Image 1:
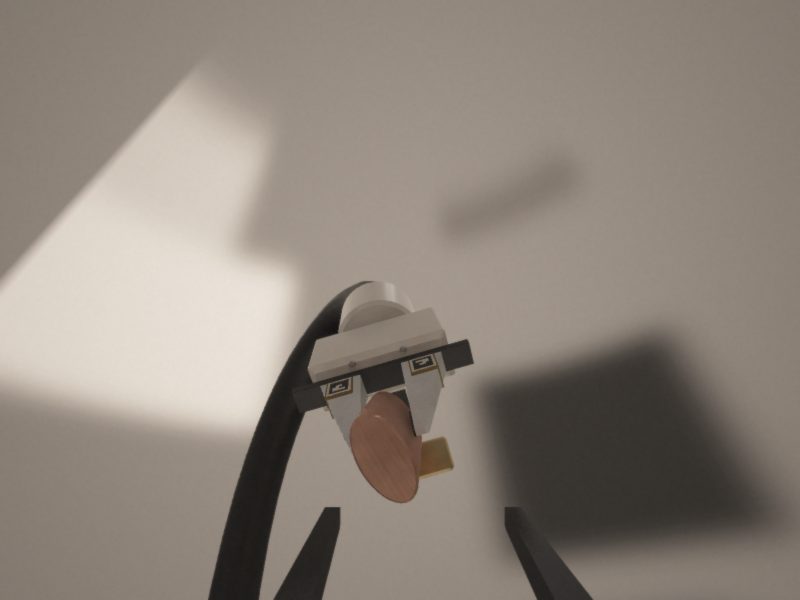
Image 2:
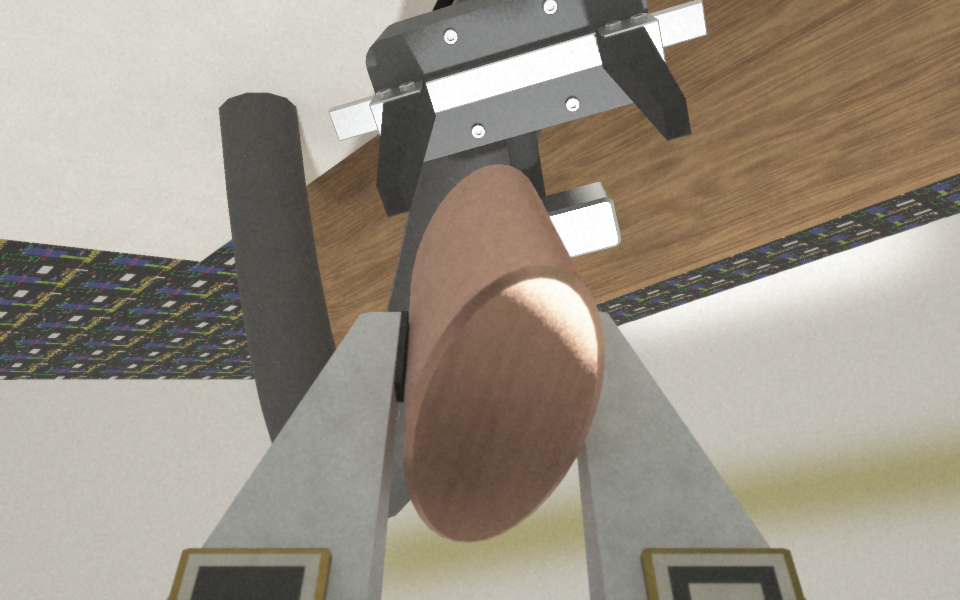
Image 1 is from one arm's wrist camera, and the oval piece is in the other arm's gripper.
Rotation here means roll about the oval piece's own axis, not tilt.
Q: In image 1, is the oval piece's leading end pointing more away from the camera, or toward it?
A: toward
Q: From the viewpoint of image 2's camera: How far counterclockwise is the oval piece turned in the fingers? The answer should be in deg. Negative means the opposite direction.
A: -17.4
